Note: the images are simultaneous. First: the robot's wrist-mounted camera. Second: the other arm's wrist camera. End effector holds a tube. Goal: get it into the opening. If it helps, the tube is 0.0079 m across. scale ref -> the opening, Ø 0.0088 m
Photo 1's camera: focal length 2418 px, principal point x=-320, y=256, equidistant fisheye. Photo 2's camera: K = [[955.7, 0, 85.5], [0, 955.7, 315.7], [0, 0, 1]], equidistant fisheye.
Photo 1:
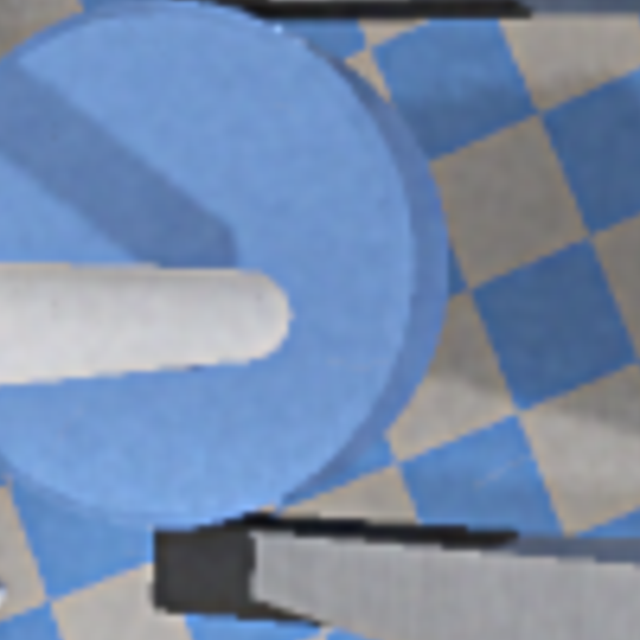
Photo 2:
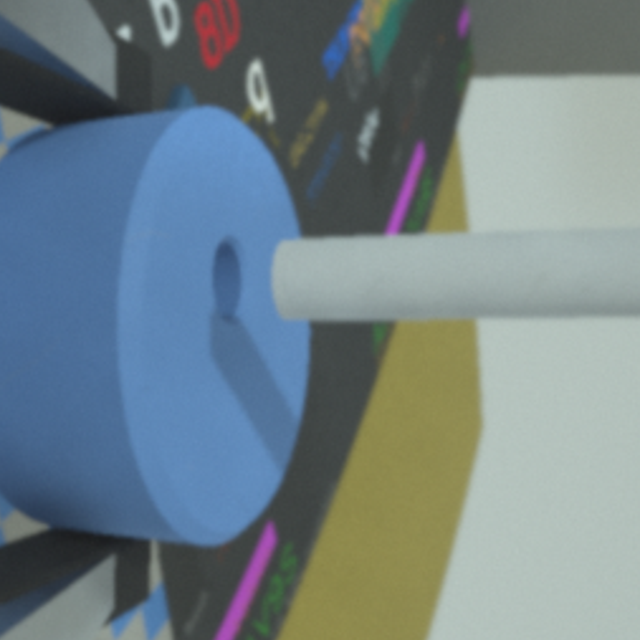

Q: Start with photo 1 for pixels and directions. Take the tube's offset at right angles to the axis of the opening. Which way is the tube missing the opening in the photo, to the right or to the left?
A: It's missing it to the right.
